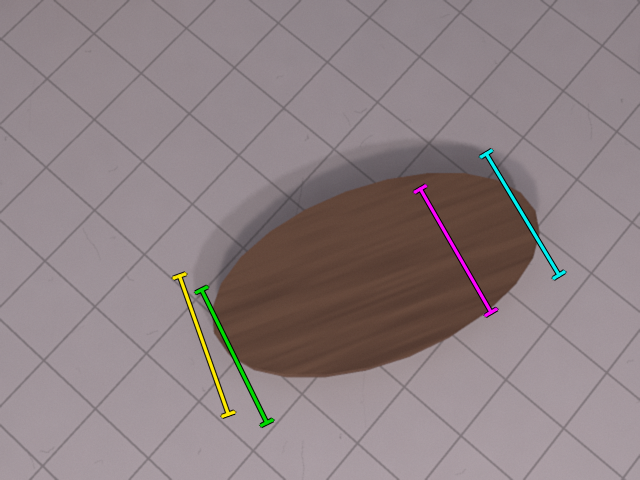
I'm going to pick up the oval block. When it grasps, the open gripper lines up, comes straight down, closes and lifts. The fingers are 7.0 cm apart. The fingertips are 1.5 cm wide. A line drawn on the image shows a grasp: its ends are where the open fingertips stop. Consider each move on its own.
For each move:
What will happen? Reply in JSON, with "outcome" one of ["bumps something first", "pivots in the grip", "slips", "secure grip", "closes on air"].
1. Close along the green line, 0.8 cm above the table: {"outcome": "slips"}
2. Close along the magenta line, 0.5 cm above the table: {"outcome": "bumps something first"}
